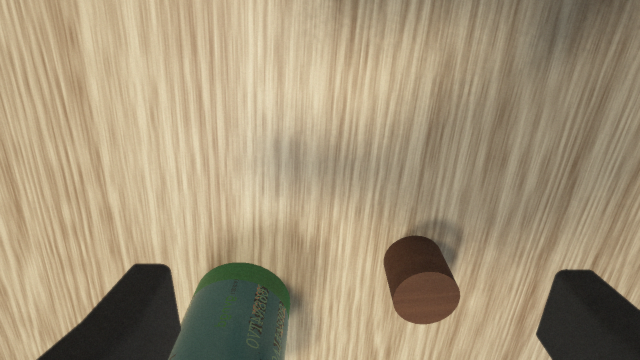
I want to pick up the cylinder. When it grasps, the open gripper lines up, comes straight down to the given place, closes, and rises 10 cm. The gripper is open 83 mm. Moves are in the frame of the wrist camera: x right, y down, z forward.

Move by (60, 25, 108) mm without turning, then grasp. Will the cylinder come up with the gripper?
Yes.

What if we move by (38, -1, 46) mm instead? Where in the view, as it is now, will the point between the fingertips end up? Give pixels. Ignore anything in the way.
(456, 257)

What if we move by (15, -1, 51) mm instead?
(388, 253)
